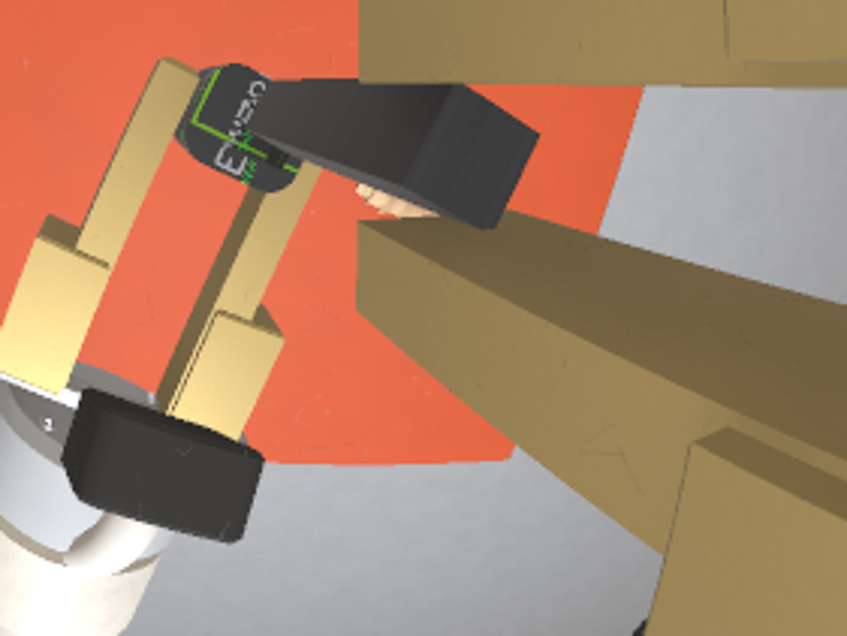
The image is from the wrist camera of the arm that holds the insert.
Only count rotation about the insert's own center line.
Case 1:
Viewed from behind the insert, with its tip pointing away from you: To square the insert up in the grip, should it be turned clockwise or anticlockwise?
Anticlockwise
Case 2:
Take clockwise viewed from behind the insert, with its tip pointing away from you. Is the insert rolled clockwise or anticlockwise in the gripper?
Clockwise
